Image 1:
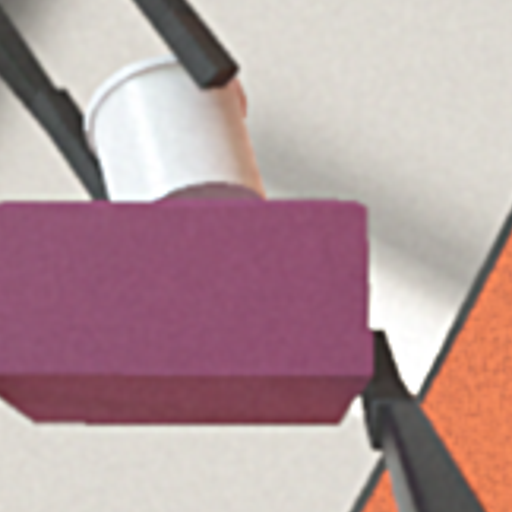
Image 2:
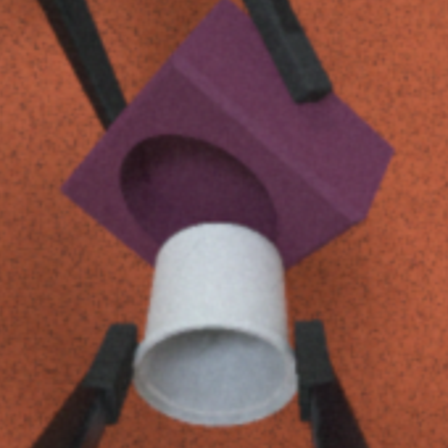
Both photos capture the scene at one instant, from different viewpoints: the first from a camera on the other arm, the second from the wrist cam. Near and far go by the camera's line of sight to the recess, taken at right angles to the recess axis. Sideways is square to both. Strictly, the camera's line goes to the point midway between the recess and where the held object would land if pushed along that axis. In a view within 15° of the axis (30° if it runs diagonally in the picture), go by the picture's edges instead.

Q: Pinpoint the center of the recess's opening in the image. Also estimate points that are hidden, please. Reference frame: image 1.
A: (176, 250)

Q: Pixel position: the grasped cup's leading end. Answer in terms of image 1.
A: (196, 230)

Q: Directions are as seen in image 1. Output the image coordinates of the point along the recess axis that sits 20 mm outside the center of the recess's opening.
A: (179, 140)

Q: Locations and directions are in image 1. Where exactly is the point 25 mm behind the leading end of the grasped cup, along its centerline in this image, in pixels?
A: (170, 130)

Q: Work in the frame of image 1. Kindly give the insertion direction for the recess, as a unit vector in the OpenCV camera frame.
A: [0.00, 0.96, -0.27]

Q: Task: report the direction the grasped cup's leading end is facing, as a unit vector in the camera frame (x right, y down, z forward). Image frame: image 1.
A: [0.24, 0.82, -0.52]

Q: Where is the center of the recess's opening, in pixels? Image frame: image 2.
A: (196, 205)

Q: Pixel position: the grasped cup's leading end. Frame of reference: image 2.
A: (219, 270)

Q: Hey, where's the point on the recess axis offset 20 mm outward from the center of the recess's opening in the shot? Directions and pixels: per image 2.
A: (156, 267)

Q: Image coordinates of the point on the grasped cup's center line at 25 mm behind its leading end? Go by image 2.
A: (216, 360)

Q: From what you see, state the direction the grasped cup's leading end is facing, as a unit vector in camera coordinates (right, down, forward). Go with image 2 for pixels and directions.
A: [-0.01, -0.72, 0.70]

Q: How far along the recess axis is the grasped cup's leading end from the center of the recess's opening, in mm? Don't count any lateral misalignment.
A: 7.7 mm

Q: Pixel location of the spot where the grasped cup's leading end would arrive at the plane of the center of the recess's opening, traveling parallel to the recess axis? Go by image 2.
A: (232, 246)

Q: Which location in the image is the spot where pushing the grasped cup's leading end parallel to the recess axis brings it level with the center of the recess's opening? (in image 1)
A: (196, 271)

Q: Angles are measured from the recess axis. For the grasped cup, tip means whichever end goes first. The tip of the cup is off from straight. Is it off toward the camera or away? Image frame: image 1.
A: toward

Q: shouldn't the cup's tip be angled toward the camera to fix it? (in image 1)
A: no

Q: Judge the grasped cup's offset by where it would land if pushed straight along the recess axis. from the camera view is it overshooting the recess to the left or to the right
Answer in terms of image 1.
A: to the right

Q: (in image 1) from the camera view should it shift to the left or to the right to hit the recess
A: to the left

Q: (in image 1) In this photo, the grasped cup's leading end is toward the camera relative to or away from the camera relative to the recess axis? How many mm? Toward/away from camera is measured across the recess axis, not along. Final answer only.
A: away, 12.3 mm

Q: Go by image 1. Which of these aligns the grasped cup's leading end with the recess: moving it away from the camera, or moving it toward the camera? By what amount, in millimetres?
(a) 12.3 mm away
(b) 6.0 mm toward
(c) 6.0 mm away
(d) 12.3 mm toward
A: d

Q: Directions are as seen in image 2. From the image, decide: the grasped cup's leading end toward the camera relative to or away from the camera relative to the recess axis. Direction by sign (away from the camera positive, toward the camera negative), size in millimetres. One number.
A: 5.4

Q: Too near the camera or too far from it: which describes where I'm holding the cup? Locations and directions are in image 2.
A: Too far from it.

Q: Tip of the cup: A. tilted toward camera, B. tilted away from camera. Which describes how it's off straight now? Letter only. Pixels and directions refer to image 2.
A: B
